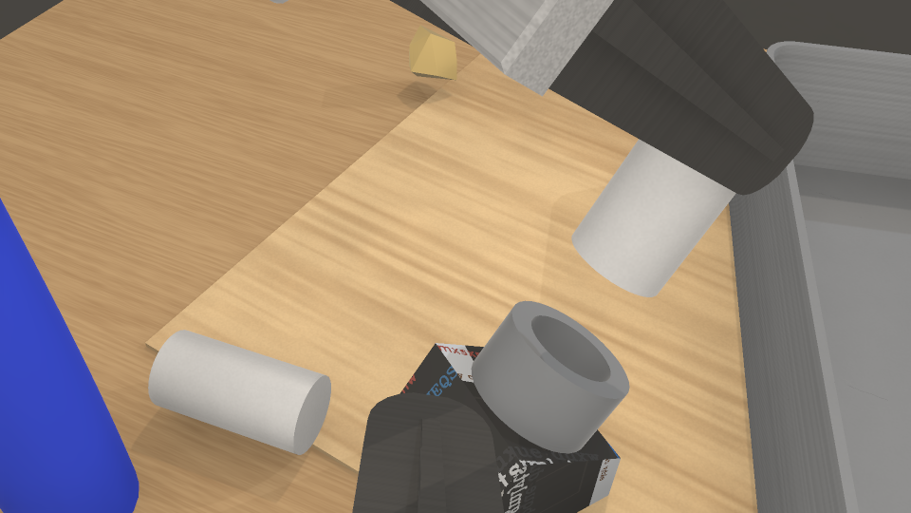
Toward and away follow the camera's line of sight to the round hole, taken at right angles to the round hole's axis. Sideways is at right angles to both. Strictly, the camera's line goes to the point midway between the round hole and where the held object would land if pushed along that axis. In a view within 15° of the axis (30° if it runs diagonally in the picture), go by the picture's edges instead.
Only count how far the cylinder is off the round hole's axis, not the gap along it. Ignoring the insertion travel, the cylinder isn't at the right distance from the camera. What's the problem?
It's too close to the camera.
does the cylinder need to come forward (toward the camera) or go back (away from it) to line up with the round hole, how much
back, 14.2 mm
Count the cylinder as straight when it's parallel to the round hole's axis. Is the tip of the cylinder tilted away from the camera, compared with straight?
Yes
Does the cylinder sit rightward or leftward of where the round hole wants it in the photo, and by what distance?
Leftward, 4.1 mm
